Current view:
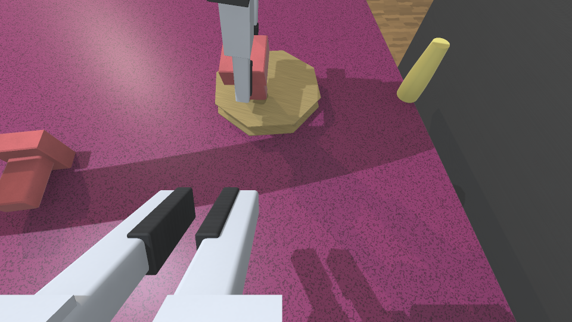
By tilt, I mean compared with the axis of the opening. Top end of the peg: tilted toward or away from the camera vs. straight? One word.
toward
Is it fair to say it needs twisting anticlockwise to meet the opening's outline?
No
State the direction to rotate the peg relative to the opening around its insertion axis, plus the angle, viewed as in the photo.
clockwise, 14°
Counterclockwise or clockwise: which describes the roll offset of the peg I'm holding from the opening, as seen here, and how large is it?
Counterclockwise, 14°.
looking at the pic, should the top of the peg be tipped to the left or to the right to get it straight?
right
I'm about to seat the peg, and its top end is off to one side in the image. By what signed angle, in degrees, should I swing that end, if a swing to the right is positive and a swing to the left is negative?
6°
